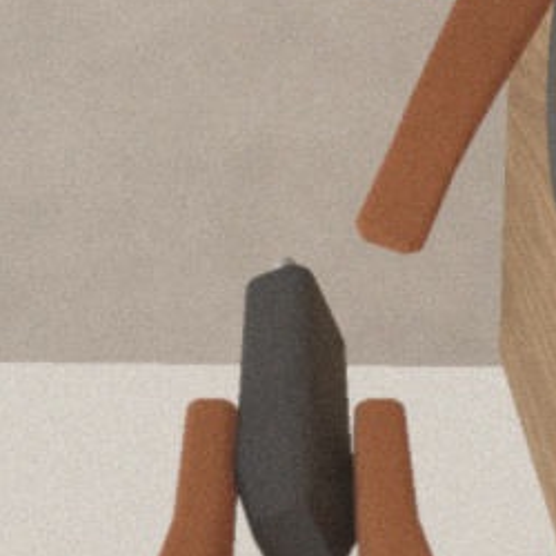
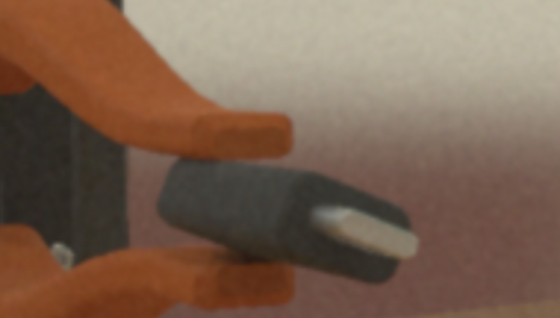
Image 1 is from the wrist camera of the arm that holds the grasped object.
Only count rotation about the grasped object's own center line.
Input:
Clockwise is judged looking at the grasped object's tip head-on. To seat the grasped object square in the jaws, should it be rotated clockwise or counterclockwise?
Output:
counterclockwise

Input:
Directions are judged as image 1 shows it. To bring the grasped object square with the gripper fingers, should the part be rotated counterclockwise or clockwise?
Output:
clockwise

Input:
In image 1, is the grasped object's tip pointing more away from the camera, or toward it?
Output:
away
